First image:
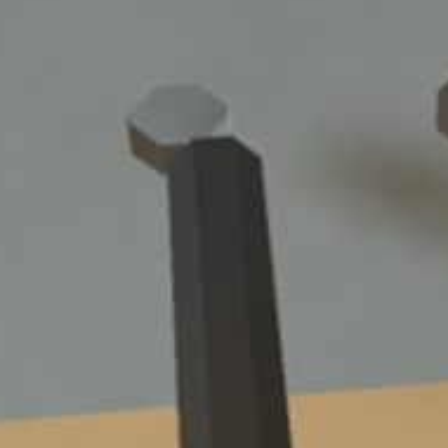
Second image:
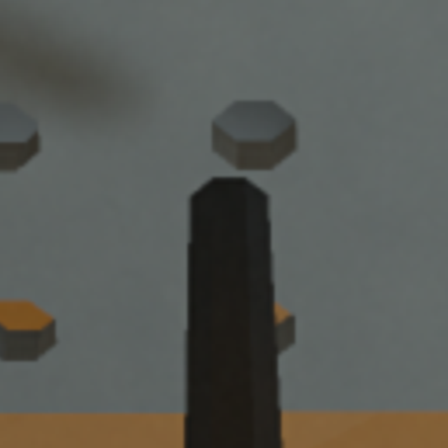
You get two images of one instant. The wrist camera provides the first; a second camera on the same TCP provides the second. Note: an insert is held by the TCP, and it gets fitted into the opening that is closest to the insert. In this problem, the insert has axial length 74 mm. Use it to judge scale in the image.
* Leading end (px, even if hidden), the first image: (215, 174)
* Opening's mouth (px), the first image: (180, 131)
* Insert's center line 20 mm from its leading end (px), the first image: (225, 315)
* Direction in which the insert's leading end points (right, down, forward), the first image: [-0.07, -0.78, 0.62]
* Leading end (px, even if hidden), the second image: (229, 205)
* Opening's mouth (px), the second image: (254, 135)
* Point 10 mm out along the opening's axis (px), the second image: (255, 193)
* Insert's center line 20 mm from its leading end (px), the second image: (231, 349)
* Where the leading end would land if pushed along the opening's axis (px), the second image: (229, 147)
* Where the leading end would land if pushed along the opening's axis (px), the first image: (208, 112)
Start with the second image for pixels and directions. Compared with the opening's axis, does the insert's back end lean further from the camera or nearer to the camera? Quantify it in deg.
1° further
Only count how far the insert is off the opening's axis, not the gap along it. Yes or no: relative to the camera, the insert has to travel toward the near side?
Yes
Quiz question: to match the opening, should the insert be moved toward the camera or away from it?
Toward it
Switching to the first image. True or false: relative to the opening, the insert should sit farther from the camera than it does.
True
